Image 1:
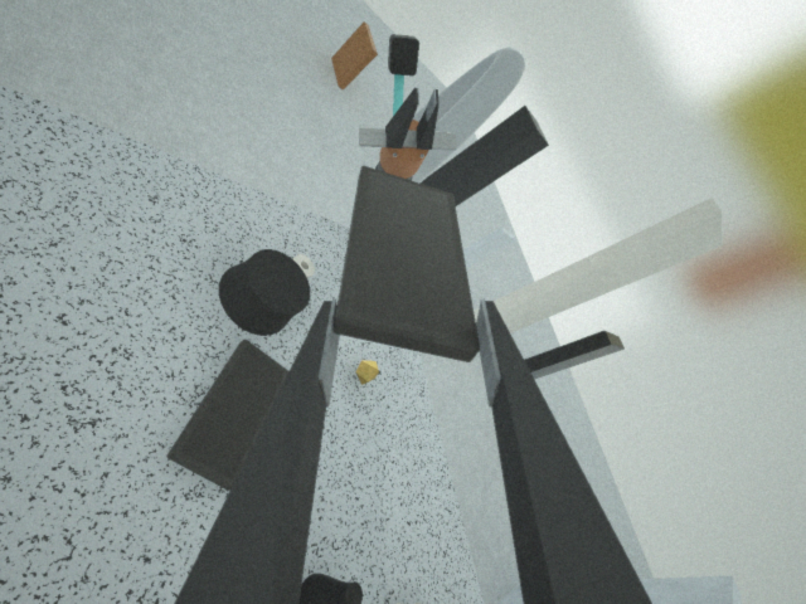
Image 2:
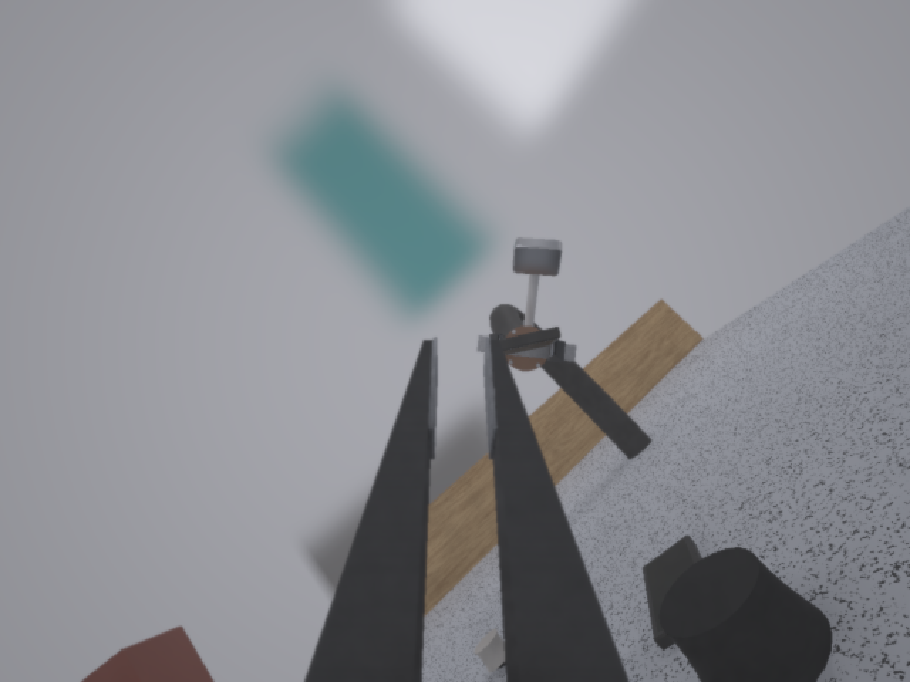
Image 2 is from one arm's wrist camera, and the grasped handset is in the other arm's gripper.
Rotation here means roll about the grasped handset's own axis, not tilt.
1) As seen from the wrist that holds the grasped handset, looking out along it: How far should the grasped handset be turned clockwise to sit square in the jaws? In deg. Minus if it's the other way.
-19
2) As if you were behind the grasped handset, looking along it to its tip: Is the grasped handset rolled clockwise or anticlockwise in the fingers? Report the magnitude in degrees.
clockwise, 19°
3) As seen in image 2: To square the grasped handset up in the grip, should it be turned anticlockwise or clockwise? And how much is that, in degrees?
clockwise, 19°
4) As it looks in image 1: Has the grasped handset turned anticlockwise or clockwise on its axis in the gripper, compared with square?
clockwise
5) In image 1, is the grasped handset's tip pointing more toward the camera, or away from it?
away
